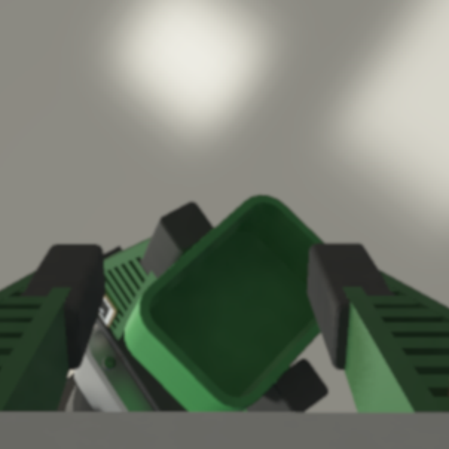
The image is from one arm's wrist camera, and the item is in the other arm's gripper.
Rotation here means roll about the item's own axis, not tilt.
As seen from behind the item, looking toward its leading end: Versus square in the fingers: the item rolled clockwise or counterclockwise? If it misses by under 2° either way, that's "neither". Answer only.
clockwise
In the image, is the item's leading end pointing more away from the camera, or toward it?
toward
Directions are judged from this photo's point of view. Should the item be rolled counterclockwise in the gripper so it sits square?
no
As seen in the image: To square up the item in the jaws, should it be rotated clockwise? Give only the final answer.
yes
